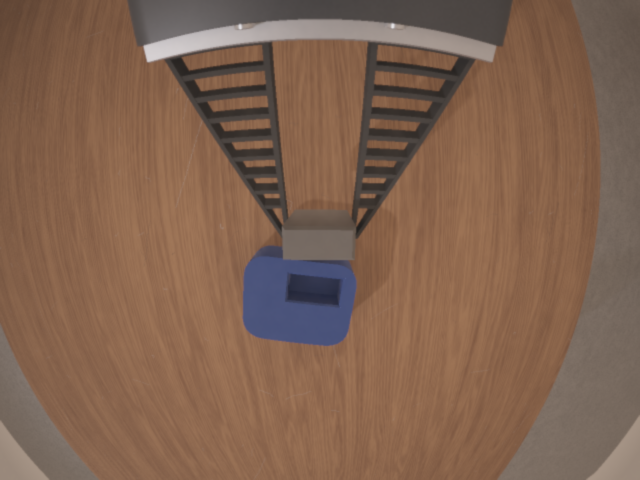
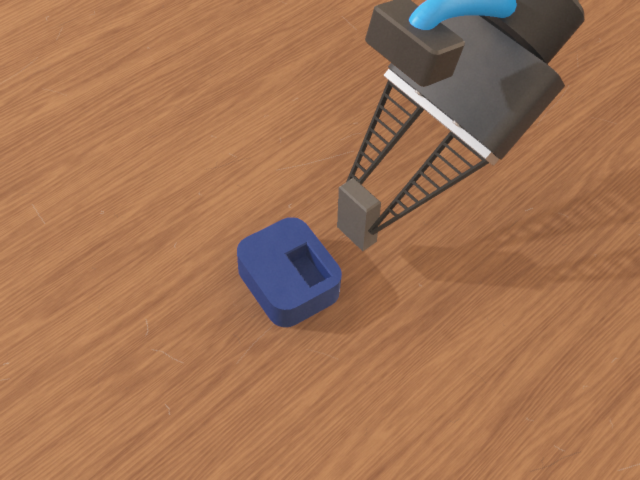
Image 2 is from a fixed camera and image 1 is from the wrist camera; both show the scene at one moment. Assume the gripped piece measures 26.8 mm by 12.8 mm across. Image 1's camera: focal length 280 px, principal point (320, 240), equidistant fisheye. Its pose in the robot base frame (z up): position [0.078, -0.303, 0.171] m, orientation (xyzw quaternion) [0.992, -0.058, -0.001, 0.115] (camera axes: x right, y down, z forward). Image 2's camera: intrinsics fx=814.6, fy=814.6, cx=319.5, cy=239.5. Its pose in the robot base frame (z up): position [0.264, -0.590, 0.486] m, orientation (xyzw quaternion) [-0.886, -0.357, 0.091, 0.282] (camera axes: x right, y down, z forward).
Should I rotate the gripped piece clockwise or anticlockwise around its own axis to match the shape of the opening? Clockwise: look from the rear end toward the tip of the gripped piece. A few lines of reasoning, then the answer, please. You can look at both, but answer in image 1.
Across its tip, its midline runs from (297, 221) to (344, 221)
Matched to the opening, that would run from (297, 218) to (344, 224)
So it's rolled about 7° anticlockwise
Answer: Clockwise
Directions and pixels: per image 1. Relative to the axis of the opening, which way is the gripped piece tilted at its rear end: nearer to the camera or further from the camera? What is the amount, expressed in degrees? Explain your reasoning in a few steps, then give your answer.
If it were straight, the gripped piece would be seen about 9° from end-on
It's seen about 10° from end-on
Its rear end leans 10 - 9 = 1° further from the camera, so its tip points nearer to the camera
Answer: 1° further
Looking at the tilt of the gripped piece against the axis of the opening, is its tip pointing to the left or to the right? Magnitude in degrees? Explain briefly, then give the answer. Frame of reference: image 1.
Tip at (320, 221)
30 mm back along its center line: (319, 234)
If it were straight, that would be at (322, 233)
The difference has a component of 2.3 px to the left
At about 2.4 px/mm, that's 2.3 / 2.4 = 1.0 mm
Its rear end leans asin(1.0 / 30) = 2° that way, so its tip points to the right
Answer: 2° right
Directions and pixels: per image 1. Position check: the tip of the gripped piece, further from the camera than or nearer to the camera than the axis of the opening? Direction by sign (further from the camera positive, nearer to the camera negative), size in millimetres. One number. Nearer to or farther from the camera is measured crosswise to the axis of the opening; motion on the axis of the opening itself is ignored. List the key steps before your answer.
Image 1: tip at (320, 221), opening at (314, 290)
Image 2: tip at (356, 235), opening at (308, 264)
Let g be the gap along the axis, d the offset away from image 1's camera, and s the offset to the right in image 1
s ≈ 3.9 mm
In image 1 it looks -35.7 mm out along the axis: 0.4 g + 0.92 d - 0.03 s = -35.7
In image 2 it looks 21.8 mm out along the axis: 0.54 g - 0.57 d - 0.62 s = 21.8
Solving: g = 2.8 mm, d = -39.9 mm
Answer: -39.9
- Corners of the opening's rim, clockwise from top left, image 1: (289, 273), (343, 280), (339, 306), (286, 300)
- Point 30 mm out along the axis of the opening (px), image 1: (314, 315)
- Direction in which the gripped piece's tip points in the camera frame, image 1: [0.02, -0.24, 0.97]
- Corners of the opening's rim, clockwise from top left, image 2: (286, 253), (306, 243), (331, 275), (310, 286)
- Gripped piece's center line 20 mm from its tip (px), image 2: (358, 217)
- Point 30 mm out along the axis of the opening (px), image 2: (310, 239)
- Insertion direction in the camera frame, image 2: [-0.04, 0.56, 0.82]
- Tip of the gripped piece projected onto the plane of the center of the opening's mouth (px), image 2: (356, 237)
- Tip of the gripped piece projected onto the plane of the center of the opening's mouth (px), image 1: (320, 220)
